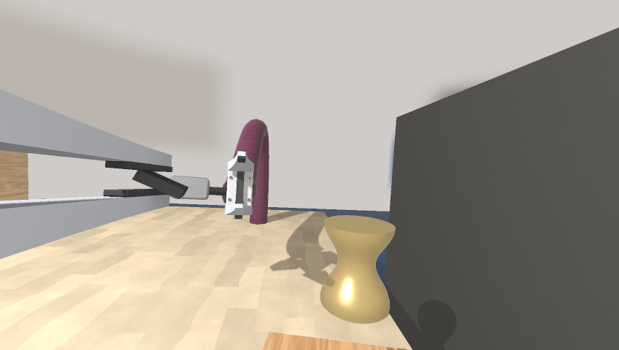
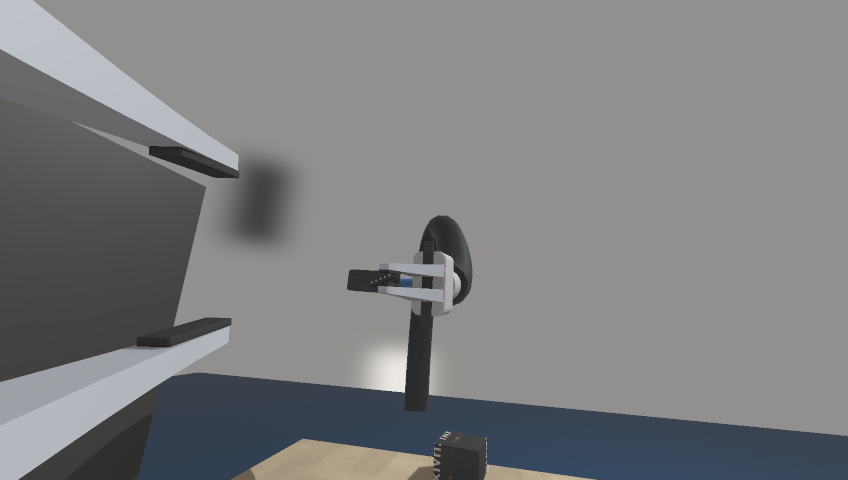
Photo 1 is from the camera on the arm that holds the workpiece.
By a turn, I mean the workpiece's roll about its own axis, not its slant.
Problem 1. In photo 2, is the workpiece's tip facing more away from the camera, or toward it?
toward
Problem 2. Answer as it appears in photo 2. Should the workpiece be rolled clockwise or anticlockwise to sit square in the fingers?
clockwise
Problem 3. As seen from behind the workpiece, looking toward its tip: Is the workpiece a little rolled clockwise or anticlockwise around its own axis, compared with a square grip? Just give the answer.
clockwise
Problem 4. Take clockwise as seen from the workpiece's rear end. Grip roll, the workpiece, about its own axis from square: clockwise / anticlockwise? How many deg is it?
clockwise, 25°
